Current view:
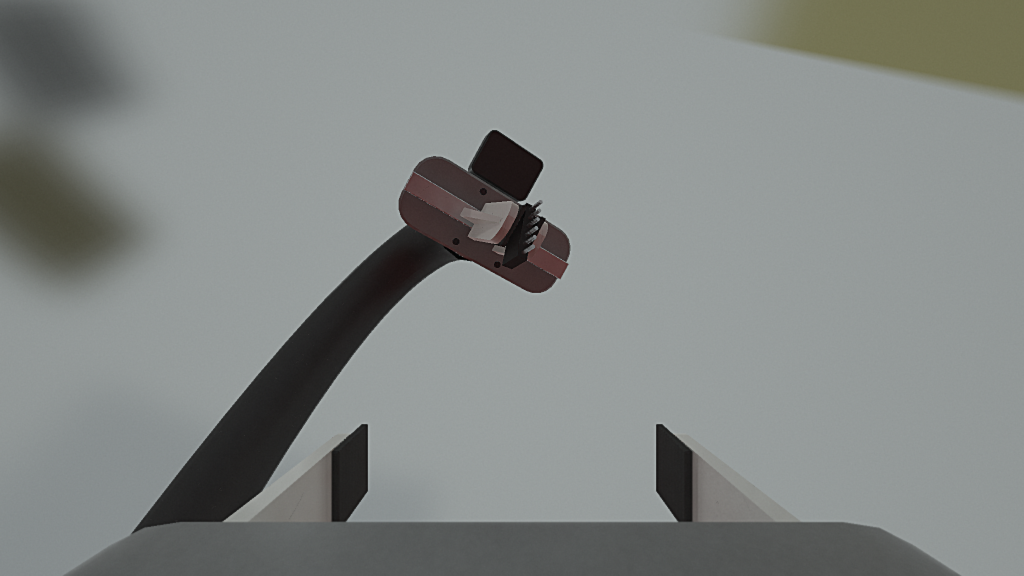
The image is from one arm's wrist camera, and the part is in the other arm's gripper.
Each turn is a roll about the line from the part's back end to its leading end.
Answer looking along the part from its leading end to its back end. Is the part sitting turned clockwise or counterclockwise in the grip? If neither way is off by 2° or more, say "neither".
counterclockwise

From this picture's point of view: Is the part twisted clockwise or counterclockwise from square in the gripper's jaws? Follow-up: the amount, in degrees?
counterclockwise, 10°

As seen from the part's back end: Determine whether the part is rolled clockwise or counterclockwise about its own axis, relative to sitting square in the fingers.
clockwise

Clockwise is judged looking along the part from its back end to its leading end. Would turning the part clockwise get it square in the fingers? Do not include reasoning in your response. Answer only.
no
